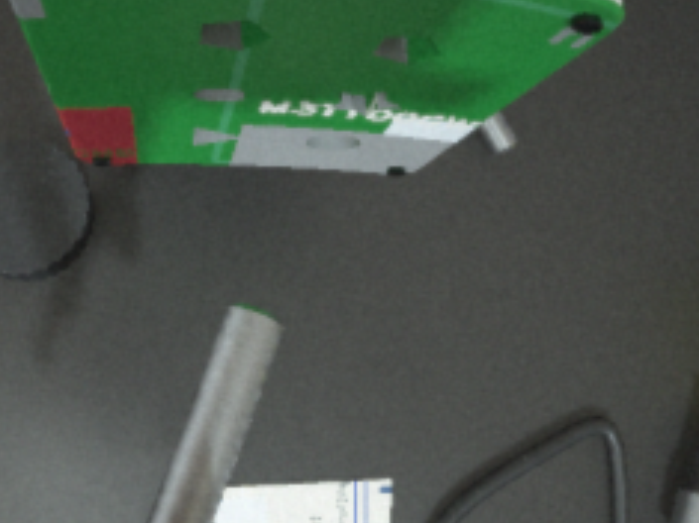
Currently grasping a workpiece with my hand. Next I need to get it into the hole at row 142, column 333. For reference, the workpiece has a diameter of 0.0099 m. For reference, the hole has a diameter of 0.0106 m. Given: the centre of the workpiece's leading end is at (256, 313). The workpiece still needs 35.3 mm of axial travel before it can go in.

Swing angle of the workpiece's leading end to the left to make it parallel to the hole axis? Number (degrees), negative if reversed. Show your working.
Leading end at (256, 313)
30 mm back along its center line: (192, 489)
If it were straight, that would be at (253, 498)
The difference has a component of 58.8 px to the left
At about 6.2 px/mm, that's 58.8 / 6.2 = 9.5 mm
Its rear end leans asin(9.5 / 30) = 18° that way, so its leading end points to the right
Answer: 18
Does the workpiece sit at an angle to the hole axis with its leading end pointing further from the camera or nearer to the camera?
Further
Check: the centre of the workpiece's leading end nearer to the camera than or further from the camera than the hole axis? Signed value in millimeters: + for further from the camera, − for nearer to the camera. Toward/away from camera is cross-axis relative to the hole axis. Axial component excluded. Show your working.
Leading end at (256, 313), hole at (333, 142)
Gap along the axis ≈ 35.3 mm
Pushed straight in, it lands at (253, 104)
Its miss has a component of 38.0 px nearer to the camera
Scale that way ≈ 1.75 px/mm
Offset = 38.0 / 1.75 = 21.7 mm
Answer: -21.7
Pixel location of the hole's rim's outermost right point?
(360, 143)
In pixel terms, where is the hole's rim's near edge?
(334, 134)
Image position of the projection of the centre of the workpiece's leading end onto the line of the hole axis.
(336, 322)
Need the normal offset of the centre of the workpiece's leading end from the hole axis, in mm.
25.8
